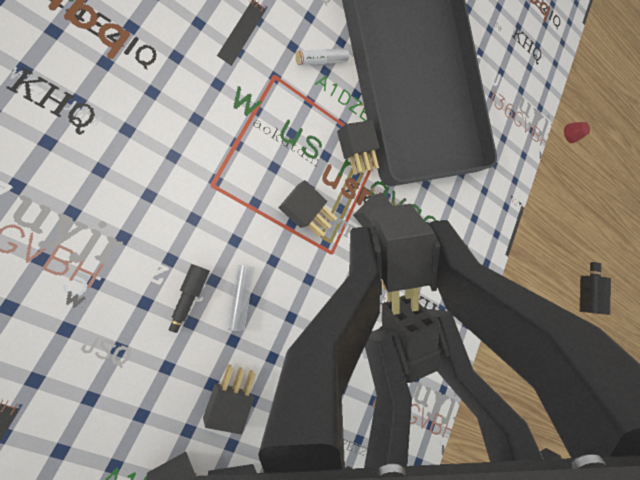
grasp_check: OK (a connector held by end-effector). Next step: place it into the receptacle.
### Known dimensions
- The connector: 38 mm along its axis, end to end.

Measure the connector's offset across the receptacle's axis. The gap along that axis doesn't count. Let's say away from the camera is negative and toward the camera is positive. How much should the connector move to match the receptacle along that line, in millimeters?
-3.6 mm
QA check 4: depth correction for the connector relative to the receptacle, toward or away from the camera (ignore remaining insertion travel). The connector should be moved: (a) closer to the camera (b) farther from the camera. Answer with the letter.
b
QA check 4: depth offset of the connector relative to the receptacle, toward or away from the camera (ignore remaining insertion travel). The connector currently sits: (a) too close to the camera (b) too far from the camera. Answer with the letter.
a
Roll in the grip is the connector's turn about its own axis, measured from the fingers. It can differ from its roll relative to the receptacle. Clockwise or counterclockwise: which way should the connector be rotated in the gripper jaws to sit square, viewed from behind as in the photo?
Clockwise
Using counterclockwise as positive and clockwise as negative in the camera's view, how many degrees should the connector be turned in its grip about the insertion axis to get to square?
-8°
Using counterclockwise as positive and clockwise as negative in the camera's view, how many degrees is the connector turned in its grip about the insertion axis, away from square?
+8°
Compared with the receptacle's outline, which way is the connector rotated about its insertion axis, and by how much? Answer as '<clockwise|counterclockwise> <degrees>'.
clockwise 15
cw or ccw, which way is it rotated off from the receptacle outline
cw
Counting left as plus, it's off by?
4.5 mm
